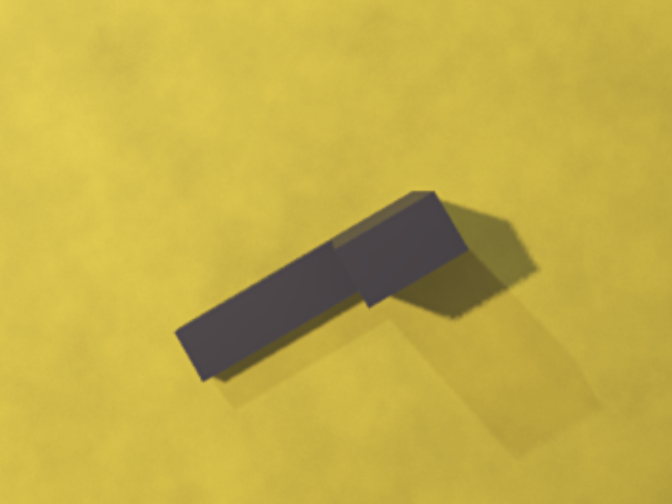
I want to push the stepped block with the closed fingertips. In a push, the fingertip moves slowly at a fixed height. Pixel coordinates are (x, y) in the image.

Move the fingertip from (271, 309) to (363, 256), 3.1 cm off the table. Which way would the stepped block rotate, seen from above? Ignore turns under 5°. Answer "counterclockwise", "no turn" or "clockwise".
no turn
